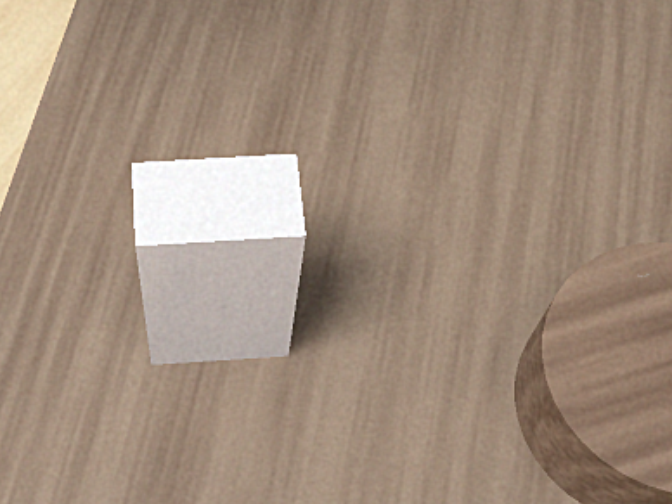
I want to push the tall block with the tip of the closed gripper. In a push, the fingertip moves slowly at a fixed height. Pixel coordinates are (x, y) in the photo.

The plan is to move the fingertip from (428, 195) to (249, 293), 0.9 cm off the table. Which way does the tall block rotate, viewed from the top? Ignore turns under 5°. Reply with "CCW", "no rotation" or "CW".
no rotation
